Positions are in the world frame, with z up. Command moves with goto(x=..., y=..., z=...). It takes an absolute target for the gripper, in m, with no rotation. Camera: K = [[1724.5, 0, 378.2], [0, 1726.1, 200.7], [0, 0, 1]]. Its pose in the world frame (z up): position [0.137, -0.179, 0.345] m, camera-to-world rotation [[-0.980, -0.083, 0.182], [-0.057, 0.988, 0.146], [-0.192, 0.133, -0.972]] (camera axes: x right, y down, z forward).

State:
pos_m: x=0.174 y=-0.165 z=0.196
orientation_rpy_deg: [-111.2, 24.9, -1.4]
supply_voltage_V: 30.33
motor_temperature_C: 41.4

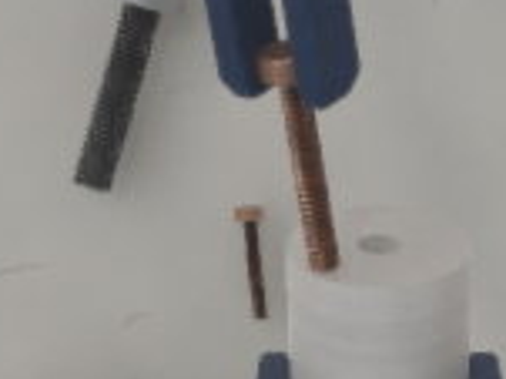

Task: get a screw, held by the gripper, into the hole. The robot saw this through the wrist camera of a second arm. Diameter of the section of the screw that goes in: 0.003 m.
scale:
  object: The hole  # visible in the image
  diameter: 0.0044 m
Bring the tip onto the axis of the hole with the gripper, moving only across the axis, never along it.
goto(x=0.171, y=-0.168, z=0.187)

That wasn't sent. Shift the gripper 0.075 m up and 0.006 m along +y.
goto(x=0.174, y=-0.159, z=0.271)
